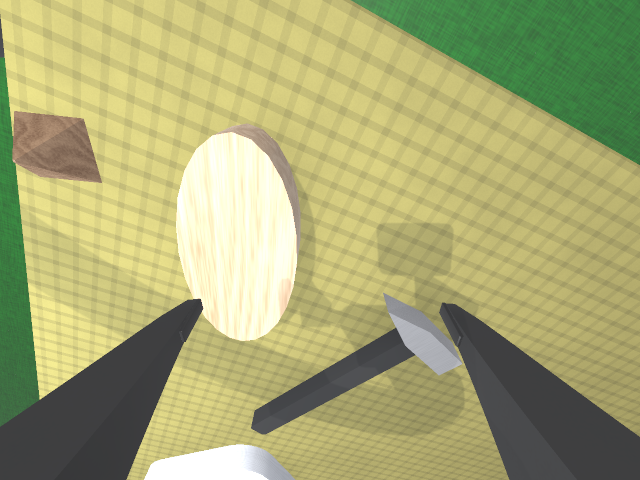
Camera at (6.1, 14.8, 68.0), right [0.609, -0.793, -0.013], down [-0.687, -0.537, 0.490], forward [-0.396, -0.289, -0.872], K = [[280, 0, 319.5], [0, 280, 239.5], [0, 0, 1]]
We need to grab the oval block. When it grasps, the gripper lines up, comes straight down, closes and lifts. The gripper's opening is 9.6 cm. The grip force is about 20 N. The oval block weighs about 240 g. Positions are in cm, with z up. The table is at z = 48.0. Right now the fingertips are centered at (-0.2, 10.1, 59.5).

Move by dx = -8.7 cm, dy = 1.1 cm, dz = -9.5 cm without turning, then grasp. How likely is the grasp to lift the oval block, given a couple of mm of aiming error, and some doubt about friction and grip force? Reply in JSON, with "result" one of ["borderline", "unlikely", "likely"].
{"result": "likely"}

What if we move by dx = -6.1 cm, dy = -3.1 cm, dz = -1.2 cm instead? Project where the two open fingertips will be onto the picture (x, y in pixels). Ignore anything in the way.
(212, 378) and (384, 382)

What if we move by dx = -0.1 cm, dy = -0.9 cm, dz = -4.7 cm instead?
(247, 254) and (418, 257)
